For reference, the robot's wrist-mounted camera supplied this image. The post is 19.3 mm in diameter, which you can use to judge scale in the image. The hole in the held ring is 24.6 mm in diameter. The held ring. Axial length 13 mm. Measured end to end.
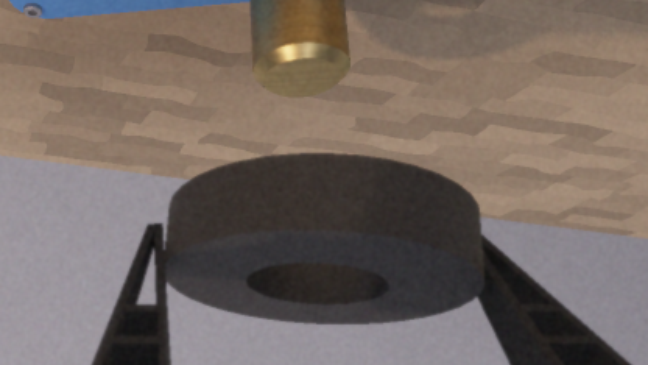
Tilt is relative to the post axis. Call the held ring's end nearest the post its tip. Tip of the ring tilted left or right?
Right
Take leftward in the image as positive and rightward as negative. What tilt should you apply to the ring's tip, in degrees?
5°
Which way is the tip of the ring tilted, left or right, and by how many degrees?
Right, 5 degrees
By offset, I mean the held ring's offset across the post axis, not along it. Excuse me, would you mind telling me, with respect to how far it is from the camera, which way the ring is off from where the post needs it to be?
Too near the camera
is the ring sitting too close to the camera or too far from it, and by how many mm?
too close to the camera, 4 mm
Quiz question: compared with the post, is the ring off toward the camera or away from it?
Toward it
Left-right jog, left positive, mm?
1 mm
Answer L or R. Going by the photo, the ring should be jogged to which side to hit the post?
L
